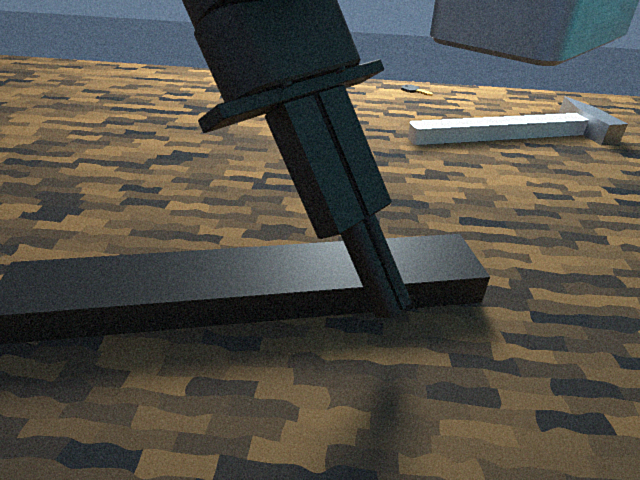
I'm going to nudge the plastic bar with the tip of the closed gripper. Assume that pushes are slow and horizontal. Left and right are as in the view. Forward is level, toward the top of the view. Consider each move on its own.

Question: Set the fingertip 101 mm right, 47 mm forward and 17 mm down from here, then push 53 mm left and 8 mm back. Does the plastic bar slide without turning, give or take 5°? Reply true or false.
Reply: true

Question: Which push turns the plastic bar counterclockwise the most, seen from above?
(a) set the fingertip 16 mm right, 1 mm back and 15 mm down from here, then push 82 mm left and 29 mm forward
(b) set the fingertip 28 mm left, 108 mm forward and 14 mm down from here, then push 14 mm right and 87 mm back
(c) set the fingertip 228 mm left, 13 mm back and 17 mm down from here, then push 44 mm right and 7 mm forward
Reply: (a)

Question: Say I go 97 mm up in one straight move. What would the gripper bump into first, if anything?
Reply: Nothing

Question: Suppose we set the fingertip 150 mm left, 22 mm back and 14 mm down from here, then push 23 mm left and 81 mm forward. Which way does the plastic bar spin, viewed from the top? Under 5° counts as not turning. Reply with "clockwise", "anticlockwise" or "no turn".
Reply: clockwise

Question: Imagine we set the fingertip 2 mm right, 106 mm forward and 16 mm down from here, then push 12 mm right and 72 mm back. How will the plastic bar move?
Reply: It slides, and turns clockwise by about 15° (seen from above).

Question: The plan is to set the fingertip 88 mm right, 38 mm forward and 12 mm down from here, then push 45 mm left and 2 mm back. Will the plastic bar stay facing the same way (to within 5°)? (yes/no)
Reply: yes
